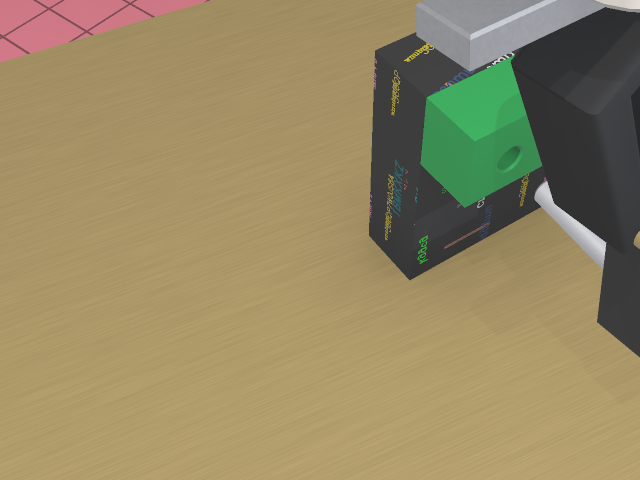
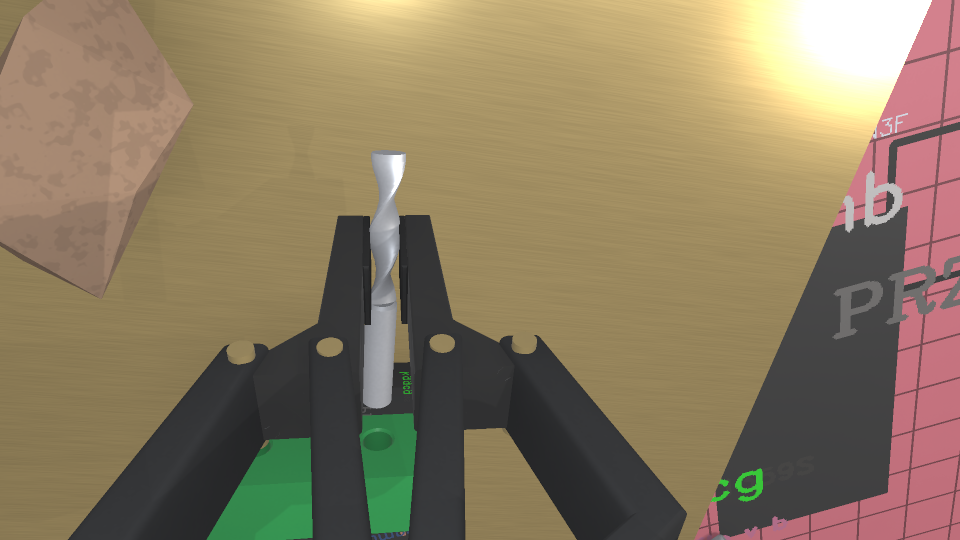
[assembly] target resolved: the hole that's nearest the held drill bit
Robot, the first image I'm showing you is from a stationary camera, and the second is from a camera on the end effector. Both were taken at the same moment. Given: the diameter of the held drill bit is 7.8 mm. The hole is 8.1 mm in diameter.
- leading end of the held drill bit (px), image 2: (376, 401)
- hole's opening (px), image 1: (510, 159)
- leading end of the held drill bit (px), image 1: (544, 188)
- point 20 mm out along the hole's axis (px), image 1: (560, 205)
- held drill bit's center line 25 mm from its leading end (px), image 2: (380, 321)
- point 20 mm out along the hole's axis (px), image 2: (376, 380)

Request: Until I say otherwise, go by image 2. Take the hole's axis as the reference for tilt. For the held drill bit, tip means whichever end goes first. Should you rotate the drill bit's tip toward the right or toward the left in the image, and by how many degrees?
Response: Toward the right, 3.5°

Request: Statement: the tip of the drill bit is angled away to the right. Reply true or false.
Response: false
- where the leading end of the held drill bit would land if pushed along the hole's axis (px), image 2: (377, 440)
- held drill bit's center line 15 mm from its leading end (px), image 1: (581, 226)
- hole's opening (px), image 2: (377, 439)
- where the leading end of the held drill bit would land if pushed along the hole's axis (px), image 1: (510, 157)

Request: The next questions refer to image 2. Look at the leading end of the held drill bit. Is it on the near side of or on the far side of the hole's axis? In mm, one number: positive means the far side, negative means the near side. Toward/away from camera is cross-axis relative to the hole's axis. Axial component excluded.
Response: -0.7

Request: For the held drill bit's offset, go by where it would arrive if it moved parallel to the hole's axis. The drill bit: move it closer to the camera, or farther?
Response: Farther
